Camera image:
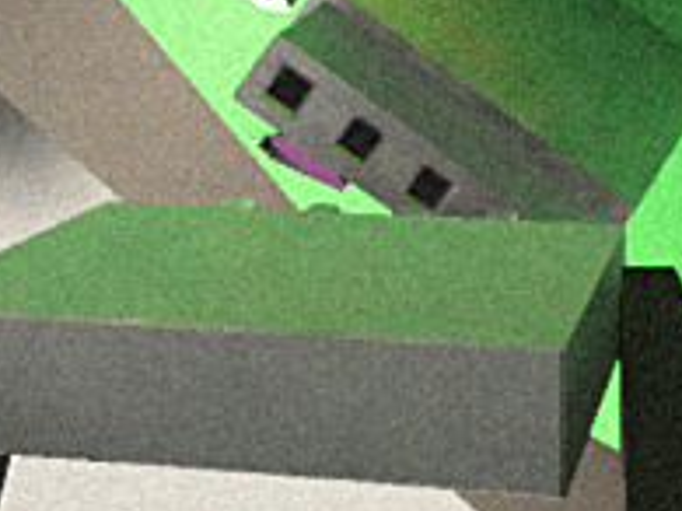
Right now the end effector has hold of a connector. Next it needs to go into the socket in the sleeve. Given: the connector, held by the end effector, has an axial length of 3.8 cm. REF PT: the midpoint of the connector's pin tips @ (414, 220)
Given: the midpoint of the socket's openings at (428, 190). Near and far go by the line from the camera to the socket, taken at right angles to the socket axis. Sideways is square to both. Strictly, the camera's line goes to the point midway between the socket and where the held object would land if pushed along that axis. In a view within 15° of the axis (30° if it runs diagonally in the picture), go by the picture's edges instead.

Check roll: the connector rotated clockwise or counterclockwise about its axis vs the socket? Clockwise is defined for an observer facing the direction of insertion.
counterclockwise
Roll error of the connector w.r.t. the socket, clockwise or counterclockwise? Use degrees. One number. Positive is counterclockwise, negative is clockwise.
+37.4
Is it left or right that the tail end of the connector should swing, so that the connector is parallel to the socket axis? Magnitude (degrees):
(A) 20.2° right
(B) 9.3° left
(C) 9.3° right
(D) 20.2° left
C
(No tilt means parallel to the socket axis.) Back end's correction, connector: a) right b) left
a
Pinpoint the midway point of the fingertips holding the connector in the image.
(318, 308)
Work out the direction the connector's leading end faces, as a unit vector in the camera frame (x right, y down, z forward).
[0.15, -0.17, 0.97]
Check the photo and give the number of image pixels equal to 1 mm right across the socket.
10.7
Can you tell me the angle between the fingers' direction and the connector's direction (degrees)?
32.0°
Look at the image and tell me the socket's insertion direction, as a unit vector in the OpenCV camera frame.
[0.00, -0.22, 0.97]
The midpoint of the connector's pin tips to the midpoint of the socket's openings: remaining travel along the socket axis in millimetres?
8.8 mm
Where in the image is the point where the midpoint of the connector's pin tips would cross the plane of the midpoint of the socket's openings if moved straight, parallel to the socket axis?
(428, 190)
